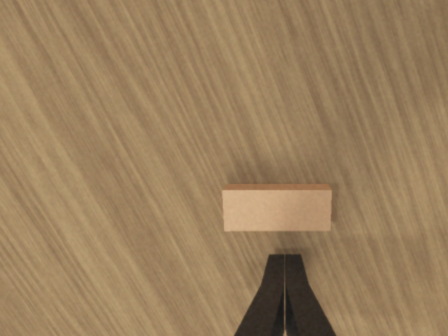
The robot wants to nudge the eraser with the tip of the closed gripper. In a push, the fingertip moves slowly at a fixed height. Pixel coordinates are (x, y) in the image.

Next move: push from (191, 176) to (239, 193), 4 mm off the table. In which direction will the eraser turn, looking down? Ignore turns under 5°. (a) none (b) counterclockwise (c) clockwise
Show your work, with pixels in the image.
In the image, it goes mostly right.
The center of mass is at (277, 206).
The push's line passes through the center of mass.
Pushing right, through the center of mass, slides it with almost no turn.
Answer: a
